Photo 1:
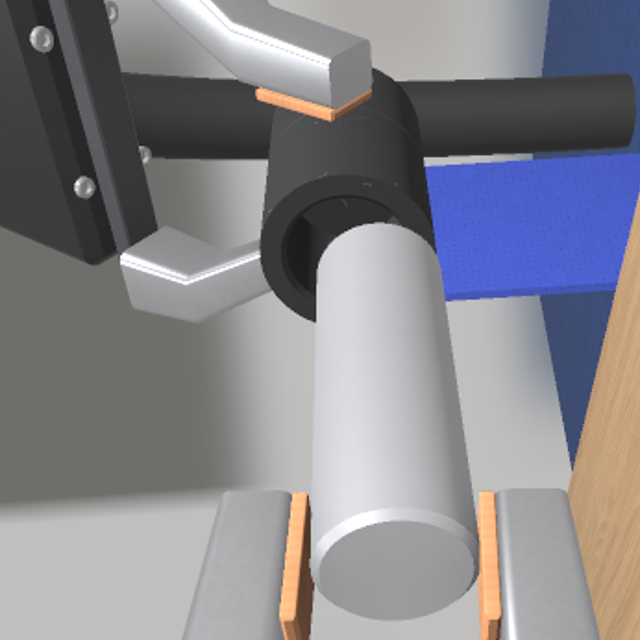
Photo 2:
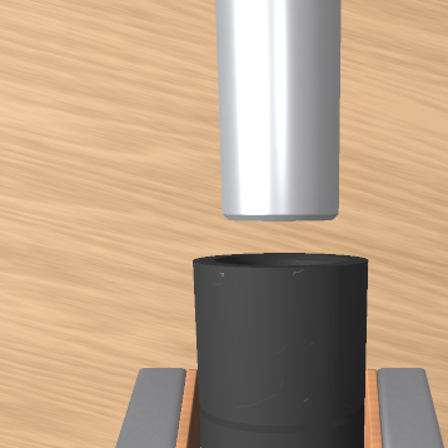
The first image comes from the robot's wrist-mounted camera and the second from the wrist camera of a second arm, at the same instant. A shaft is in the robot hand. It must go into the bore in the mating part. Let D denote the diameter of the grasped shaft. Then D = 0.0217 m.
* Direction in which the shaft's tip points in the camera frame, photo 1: [-0.07, -0.70, 0.71]
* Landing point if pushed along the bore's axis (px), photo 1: (378, 254)
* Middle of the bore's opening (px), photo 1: (348, 256)
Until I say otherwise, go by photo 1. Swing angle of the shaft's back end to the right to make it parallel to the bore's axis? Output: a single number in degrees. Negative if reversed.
0.0
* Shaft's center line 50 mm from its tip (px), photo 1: (391, 475)
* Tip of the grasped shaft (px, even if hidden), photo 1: (379, 275)
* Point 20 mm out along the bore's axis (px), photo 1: (349, 321)
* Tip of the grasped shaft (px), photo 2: (280, 219)
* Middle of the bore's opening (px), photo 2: (281, 259)
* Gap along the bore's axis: 0.0069 m
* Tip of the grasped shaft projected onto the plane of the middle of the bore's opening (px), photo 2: (281, 257)
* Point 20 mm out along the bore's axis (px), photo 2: (279, 143)
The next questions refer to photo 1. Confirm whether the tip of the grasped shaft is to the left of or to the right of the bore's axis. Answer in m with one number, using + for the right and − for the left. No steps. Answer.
0.0053
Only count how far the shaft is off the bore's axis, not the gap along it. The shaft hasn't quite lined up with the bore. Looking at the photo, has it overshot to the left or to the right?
It has overshot to the right.
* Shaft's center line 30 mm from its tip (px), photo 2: (278, 44)
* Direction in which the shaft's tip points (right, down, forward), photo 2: [0.00, 0.97, 0.26]
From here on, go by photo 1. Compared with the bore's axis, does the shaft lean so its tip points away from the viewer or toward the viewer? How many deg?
0.0 deg
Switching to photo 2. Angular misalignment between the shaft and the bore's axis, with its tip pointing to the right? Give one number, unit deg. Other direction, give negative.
0.0
